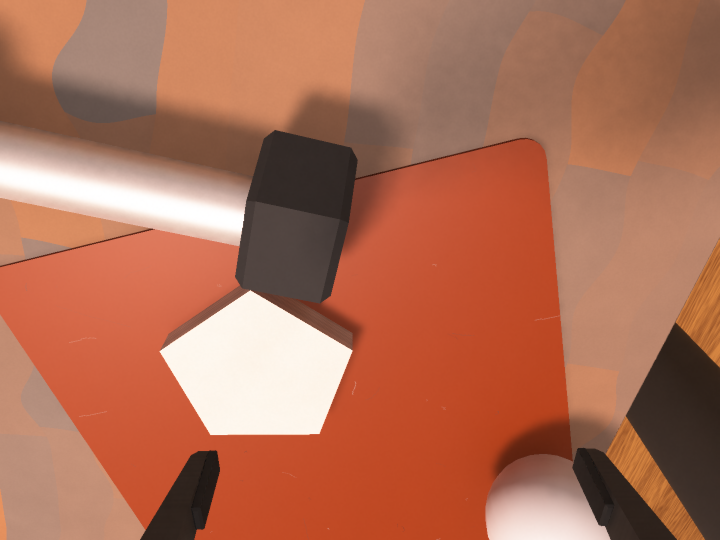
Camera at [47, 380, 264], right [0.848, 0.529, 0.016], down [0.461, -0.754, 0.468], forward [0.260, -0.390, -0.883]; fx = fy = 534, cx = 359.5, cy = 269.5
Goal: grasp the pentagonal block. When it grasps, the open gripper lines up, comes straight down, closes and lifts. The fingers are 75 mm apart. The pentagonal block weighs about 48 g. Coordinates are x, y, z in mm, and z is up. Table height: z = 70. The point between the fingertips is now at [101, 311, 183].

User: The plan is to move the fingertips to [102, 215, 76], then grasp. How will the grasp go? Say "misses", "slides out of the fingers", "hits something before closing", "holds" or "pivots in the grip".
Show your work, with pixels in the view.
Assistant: Open fingertips: [182, 404] and [346, 403]
Their height above the table: 6 mm
Way in: clear.
The fingers overlap it by 7 mm from their tips.
Width at the pads: 58 mm
Once gripped, the pads press on it about 20° from head-on.
Weight: about 48 g
Center of mass: [261, 366], 22 mm horizontally from the middle of where it's gripped
The pads can hold that.
Answer: holds

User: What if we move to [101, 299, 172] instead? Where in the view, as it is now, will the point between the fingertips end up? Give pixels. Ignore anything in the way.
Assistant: [365, 452]

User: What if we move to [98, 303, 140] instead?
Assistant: [362, 351]
